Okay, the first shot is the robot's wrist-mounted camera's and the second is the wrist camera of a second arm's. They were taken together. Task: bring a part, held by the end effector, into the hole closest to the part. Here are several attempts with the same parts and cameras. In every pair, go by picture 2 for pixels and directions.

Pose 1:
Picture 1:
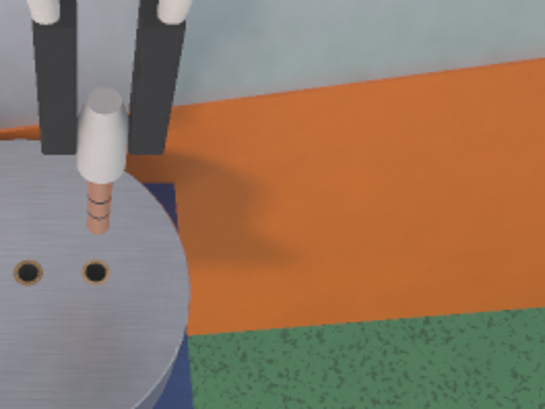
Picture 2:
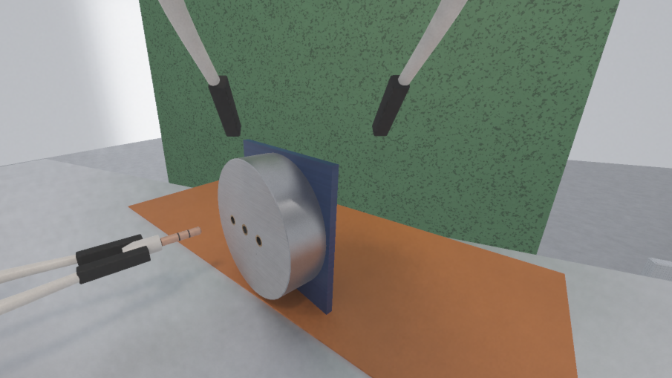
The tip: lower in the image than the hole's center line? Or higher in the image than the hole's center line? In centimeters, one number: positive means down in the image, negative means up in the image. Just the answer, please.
0.00
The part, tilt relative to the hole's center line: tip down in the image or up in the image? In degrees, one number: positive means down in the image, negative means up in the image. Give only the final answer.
0
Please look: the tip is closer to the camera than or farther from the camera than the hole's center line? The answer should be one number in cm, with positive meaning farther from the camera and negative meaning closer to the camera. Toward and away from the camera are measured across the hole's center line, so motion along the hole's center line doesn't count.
0.00
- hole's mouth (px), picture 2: (232, 220)
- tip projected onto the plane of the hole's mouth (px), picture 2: (232, 220)

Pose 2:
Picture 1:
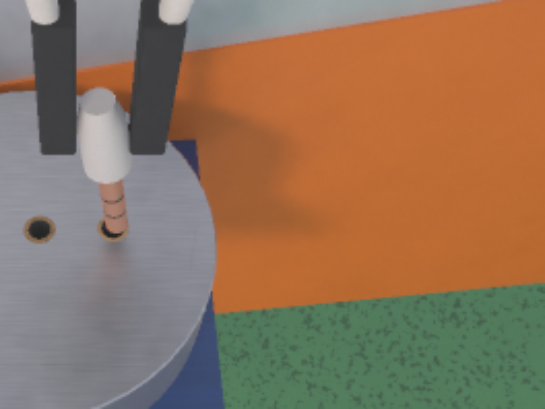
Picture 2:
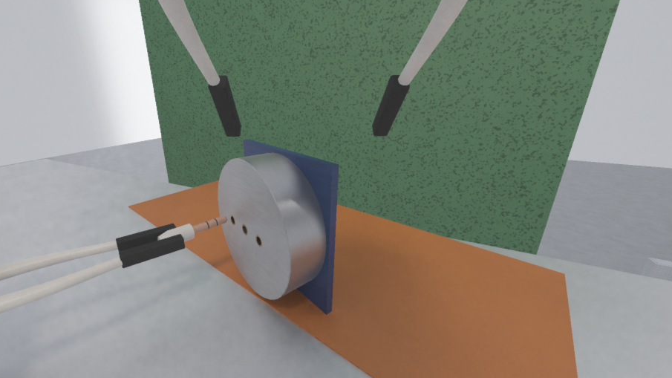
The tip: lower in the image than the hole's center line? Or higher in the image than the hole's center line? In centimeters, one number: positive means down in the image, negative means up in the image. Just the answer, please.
-0.28
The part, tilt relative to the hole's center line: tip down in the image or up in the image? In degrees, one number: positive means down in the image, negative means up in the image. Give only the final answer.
-3
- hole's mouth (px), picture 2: (232, 220)
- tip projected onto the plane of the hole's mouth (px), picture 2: (232, 216)

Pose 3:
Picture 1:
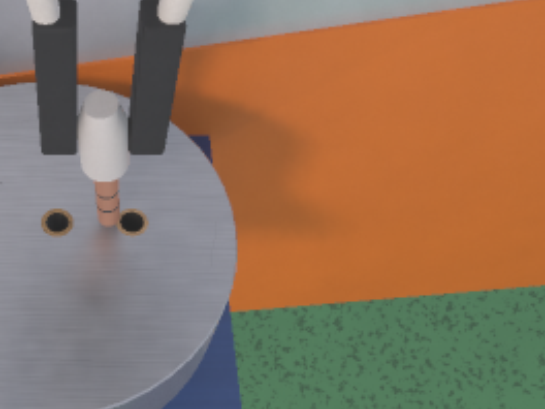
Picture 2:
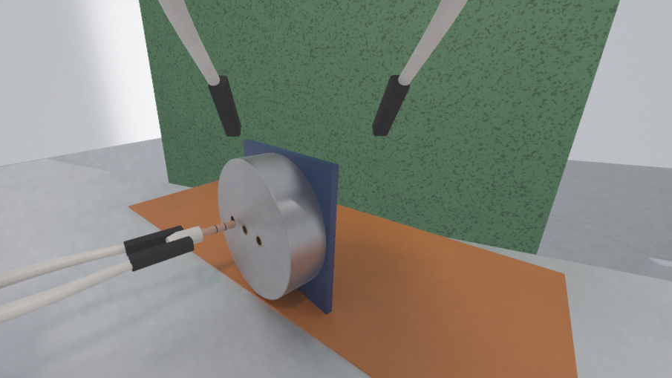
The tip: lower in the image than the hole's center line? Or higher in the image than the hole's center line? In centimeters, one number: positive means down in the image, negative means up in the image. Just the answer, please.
0.35
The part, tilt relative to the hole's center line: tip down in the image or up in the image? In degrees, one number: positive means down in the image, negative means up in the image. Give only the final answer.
2
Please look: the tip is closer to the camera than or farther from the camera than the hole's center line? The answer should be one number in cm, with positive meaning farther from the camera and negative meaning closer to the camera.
-0.58
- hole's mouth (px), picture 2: (232, 220)
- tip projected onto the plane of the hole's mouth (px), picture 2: (236, 223)

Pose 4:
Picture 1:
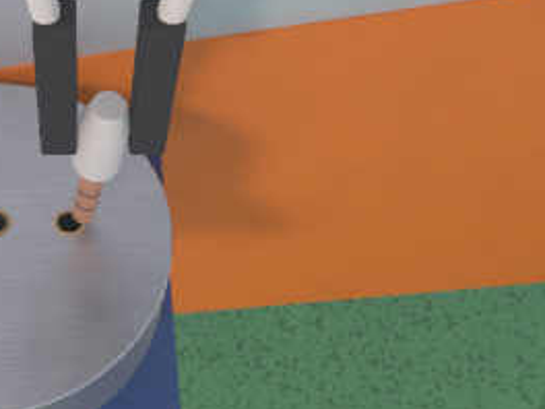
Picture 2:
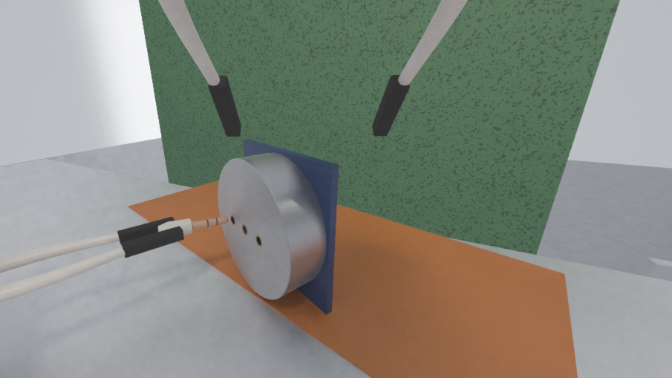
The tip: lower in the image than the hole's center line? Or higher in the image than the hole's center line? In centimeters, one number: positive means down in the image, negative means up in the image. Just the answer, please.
-0.17
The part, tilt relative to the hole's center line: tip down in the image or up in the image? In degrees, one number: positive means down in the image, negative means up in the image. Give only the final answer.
7
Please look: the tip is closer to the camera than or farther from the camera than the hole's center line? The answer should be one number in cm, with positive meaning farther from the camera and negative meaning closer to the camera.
0.37
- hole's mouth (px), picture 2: (232, 220)
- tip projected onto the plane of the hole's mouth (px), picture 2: (230, 218)

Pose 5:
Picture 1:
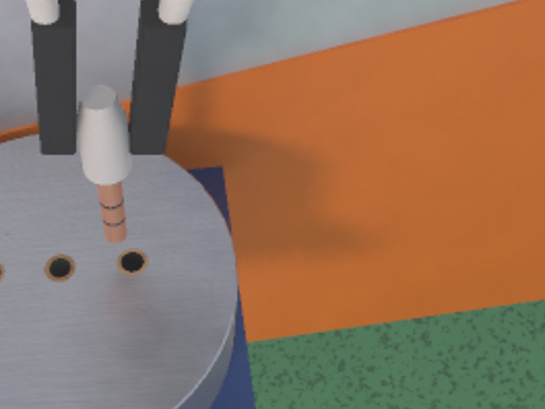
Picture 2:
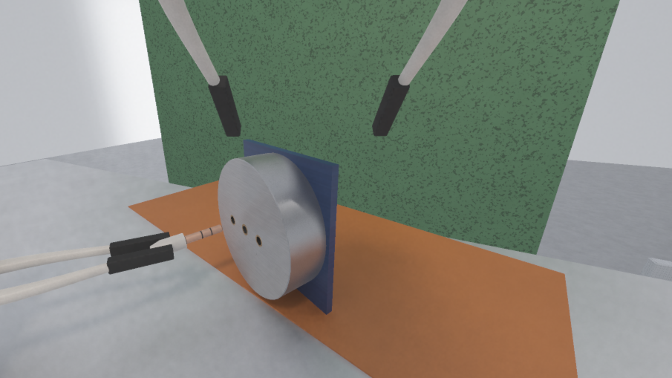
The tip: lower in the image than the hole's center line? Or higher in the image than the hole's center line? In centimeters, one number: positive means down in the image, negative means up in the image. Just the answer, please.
0.34
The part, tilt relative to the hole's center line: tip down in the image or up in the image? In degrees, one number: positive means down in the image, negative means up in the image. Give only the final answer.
-1
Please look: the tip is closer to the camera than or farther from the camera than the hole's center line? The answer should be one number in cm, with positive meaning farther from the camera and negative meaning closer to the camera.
-0.21
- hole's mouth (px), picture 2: (232, 220)
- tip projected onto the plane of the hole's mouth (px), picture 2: (234, 223)

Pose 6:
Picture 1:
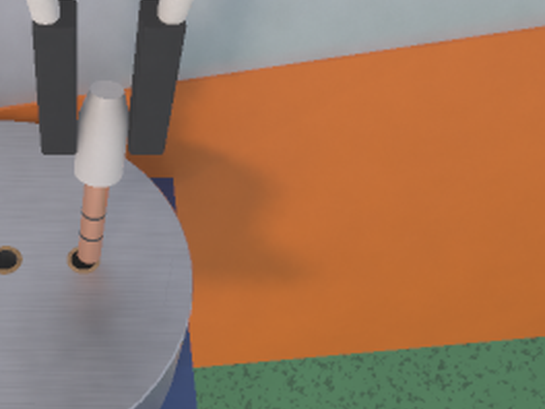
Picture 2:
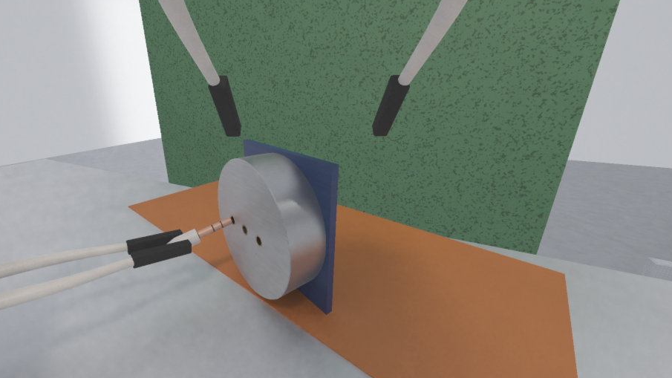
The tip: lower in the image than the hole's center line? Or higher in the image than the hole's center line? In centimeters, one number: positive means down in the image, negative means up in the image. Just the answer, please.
-0.05
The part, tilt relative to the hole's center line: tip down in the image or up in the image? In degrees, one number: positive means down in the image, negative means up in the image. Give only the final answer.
-8
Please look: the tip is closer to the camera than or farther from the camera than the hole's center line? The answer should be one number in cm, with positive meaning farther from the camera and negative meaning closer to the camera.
0.15
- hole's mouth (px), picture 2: (232, 220)
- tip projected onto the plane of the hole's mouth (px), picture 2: (232, 219)
